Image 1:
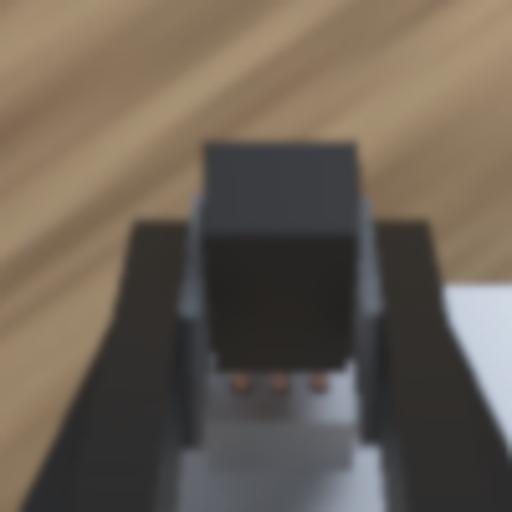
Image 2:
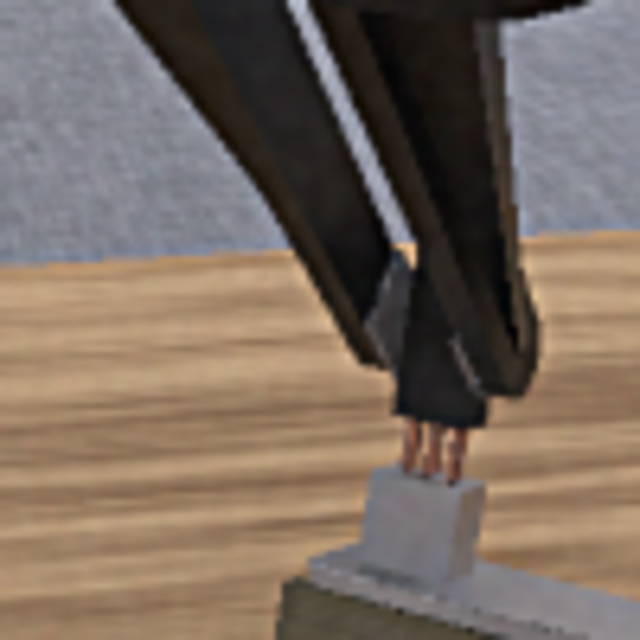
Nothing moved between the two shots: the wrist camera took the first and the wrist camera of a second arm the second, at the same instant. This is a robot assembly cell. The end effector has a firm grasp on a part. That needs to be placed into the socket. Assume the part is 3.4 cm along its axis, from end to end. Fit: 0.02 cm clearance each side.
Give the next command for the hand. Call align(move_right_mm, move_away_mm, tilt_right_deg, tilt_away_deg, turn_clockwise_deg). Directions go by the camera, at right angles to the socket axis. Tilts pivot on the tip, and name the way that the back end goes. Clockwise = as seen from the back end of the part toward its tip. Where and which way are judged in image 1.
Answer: align(0.0, 0.0, 0, 0, 0)

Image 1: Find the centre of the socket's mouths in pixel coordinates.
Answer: (280, 365)

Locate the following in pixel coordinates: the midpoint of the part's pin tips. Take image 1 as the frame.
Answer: (280, 365)

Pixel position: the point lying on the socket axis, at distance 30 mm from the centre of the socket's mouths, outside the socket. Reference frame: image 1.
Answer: (281, 214)

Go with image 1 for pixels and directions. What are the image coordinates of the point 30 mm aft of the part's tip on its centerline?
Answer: (281, 213)

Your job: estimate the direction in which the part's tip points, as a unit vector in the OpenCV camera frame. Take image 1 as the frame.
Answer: [-0.02, 0.55, 0.84]

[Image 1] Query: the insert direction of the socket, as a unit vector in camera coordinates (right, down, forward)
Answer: [-0.02, 0.55, 0.84]

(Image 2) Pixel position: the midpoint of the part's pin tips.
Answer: (430, 475)

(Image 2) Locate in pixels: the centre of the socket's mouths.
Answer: (430, 476)

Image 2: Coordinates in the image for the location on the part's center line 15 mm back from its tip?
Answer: (447, 372)

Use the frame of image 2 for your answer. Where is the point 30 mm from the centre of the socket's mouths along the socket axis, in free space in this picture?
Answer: (464, 267)

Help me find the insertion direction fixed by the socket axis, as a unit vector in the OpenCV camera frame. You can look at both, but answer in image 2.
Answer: [-0.17, 0.95, 0.25]

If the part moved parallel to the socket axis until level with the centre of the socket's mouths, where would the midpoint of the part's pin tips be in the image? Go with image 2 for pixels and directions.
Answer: (430, 476)

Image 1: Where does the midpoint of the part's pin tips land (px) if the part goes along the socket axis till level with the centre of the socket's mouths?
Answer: (280, 365)
